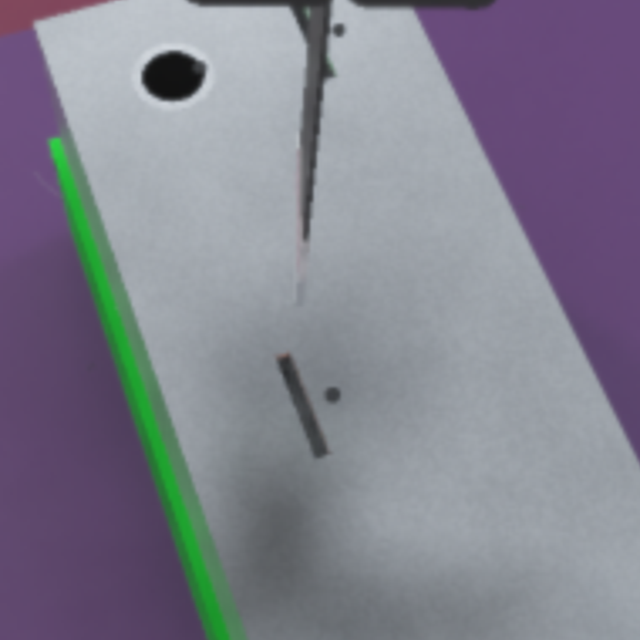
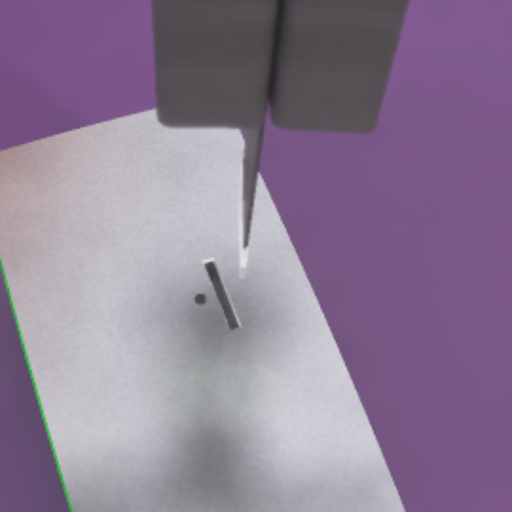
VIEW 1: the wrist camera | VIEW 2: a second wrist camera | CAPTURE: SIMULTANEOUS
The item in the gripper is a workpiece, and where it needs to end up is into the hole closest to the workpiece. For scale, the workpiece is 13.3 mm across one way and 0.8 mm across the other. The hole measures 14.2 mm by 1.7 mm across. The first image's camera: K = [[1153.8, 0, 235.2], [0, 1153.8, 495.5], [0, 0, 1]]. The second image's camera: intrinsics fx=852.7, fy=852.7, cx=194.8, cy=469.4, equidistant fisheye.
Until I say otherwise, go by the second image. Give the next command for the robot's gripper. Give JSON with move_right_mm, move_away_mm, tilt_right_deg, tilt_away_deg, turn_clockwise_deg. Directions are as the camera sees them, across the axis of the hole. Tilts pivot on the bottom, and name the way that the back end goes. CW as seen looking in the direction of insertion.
{"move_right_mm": -2.1, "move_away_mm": 4.5, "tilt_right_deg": 0, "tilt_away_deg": 6, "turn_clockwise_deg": -19}
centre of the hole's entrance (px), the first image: (302, 404)
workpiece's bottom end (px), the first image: (298, 253)
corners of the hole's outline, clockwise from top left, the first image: (276, 357), (289, 354), (328, 453), (315, 457)
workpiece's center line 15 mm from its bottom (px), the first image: (307, 147)
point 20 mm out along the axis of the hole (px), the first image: (311, 324)
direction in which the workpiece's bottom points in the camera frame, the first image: [-0.01, 0.45, 0.89]
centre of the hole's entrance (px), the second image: (221, 293)
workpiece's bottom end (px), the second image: (241, 237)
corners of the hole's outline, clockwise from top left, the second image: (204, 262), (213, 259), (239, 326), (230, 329)
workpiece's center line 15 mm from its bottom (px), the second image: (247, 187)
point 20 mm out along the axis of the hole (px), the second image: (227, 232)
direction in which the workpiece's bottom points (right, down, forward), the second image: [0.00, 0.18, 0.98]
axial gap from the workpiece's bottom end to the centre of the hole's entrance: 26 mm
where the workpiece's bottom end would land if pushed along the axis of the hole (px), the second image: (231, 317)
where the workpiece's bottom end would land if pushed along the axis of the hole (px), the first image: (288, 370)

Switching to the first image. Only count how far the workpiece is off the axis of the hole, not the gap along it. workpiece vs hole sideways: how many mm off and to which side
2 mm, left

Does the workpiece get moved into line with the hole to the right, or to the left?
right

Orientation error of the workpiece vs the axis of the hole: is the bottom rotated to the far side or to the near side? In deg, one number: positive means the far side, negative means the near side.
-6

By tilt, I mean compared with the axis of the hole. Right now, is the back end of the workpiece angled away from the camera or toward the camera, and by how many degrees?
Away from the camera, 6 degrees

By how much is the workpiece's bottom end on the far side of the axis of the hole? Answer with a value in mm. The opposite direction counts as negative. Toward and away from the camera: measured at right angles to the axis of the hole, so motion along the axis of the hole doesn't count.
5

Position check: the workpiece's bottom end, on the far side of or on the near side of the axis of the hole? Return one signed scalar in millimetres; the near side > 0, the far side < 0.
-5
